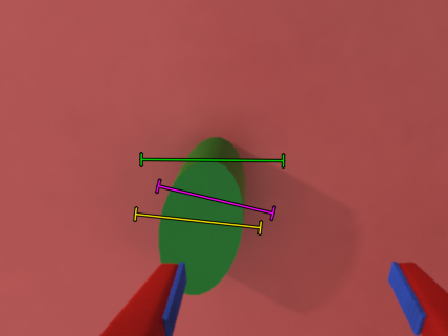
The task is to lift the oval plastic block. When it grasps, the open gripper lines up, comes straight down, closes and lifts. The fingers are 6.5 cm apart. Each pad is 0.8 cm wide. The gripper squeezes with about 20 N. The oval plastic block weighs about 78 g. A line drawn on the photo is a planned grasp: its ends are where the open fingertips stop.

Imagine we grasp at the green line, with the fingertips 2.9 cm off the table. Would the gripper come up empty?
Yes
